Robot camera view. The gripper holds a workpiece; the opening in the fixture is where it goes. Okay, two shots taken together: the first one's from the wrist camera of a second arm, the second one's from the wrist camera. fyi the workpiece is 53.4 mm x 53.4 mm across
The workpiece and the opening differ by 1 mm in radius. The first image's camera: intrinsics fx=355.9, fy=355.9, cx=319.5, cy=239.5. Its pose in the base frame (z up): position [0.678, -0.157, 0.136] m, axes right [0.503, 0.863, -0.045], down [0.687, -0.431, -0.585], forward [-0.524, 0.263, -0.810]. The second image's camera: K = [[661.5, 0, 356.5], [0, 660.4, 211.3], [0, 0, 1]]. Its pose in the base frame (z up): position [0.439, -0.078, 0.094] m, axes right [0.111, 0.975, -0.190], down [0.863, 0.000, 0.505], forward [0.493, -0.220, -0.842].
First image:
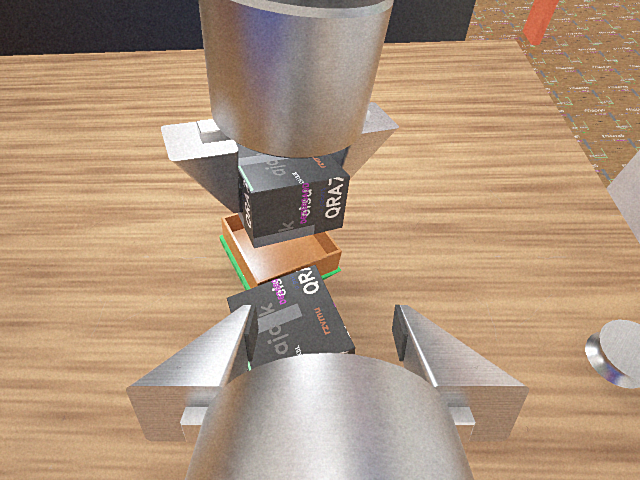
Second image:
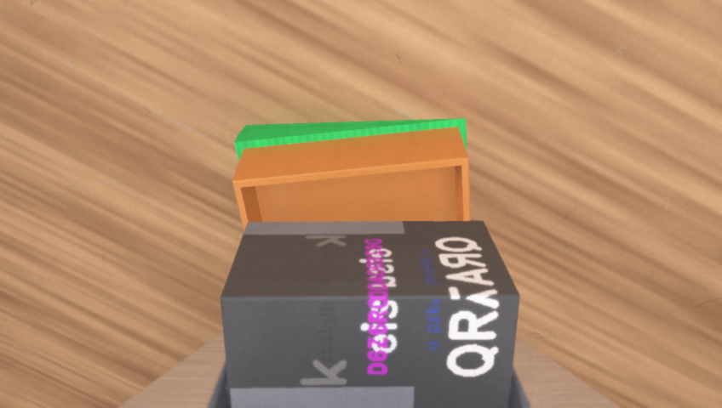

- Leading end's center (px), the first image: (283, 211)
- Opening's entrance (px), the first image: (280, 233)
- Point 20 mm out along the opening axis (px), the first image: (281, 211)
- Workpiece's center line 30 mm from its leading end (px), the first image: (284, 167)
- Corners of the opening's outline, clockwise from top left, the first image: (224, 218), (298, 196), (338, 249), (258, 280)
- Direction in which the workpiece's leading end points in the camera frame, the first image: [-0.08, 0.75, 0.66]
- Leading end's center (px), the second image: (365, 322)
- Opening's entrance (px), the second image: (362, 267)
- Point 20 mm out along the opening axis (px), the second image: (362, 314)
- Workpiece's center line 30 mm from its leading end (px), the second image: (368, 401)
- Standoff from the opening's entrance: 21.6 mm
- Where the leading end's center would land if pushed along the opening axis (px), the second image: (364, 271)
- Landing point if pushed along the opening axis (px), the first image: (282, 234)

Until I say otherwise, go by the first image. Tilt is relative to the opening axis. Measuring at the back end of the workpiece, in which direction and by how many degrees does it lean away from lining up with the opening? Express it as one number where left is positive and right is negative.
+2°

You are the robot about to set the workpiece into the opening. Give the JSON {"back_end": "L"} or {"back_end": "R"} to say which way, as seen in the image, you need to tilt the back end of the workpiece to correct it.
{"back_end": "R"}

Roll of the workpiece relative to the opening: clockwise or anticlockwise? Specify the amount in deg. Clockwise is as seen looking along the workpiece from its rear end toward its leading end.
Clockwise, 6 degrees

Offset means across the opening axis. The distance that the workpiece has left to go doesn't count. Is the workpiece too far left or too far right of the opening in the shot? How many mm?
Right, 1.0 mm

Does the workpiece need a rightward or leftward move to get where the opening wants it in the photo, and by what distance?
Leftward, 1.0 mm

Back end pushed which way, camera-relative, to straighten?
Toward the camera.

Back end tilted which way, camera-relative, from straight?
Away from the camera.

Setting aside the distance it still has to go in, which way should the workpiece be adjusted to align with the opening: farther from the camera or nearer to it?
Farther

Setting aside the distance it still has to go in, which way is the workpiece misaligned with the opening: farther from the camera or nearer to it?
Nearer

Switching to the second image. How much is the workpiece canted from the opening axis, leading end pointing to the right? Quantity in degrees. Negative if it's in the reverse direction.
-1

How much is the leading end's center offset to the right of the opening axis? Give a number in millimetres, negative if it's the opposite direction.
0.6

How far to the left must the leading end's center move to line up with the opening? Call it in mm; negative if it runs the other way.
0.6

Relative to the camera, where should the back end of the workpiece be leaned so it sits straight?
Away from the camera

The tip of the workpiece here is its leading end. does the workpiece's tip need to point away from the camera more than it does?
no
